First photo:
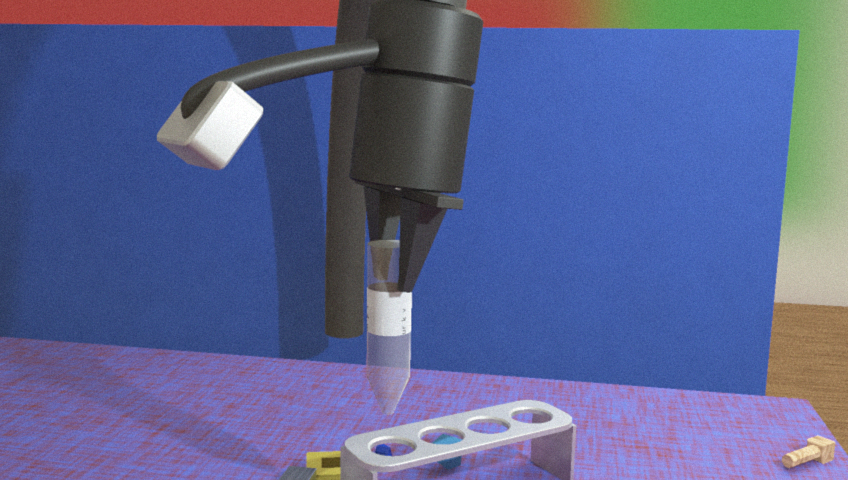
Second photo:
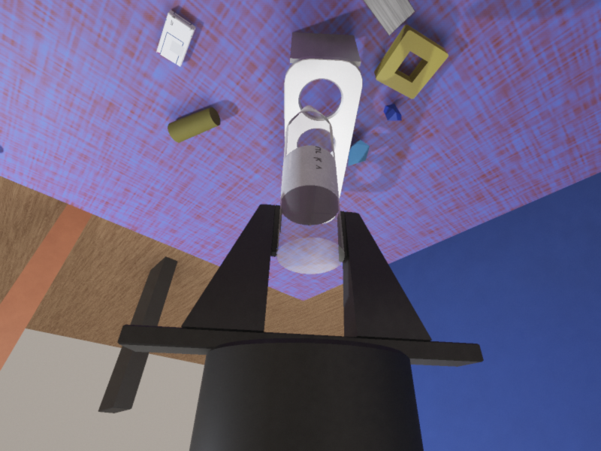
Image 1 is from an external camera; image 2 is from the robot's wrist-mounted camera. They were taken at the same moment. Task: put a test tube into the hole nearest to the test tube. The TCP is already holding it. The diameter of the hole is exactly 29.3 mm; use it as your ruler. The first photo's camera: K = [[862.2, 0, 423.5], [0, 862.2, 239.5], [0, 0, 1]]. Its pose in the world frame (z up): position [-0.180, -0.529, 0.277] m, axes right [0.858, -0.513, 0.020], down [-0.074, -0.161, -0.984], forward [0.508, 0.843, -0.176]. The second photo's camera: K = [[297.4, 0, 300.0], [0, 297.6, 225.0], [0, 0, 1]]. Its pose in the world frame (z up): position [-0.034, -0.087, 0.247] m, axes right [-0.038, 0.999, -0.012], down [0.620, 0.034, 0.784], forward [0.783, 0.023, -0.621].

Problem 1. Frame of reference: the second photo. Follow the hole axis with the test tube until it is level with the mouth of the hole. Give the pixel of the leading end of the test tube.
[308, 88]
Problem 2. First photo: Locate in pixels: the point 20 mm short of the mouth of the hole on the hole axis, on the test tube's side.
[392, 416]
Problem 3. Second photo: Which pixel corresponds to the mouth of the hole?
[320, 100]
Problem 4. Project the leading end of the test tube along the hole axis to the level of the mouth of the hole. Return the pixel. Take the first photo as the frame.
[387, 453]
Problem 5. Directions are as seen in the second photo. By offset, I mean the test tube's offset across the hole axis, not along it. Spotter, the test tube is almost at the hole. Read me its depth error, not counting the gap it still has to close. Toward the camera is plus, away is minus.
+9.5 mm
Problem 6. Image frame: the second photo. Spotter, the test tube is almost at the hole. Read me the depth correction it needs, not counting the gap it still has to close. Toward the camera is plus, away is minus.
-9.5 mm
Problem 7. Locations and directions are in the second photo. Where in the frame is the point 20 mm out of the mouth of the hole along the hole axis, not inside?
[321, 116]
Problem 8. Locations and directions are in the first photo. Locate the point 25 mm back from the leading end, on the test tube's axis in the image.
[388, 374]
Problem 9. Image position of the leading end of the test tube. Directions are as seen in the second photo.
[308, 110]
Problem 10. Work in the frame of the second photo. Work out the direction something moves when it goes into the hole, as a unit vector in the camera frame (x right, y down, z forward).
[0.01, -0.78, 0.62]
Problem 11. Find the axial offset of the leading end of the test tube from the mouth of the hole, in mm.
27.2
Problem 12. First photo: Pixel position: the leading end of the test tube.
[387, 412]
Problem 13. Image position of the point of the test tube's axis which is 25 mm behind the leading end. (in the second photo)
[309, 134]
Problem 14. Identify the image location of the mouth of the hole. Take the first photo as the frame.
[392, 445]
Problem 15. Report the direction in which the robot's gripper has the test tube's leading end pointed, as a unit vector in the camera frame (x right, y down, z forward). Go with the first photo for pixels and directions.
[-0.02, 0.98, 0.18]
